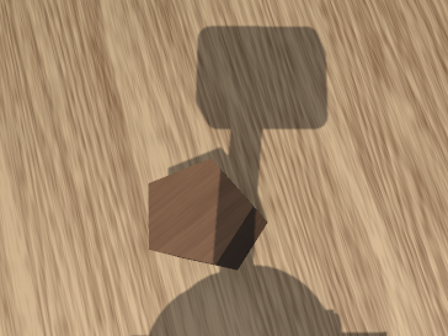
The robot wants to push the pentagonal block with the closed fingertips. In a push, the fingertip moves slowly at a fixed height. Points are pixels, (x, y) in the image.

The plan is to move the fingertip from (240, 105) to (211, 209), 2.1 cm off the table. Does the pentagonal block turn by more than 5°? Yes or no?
No
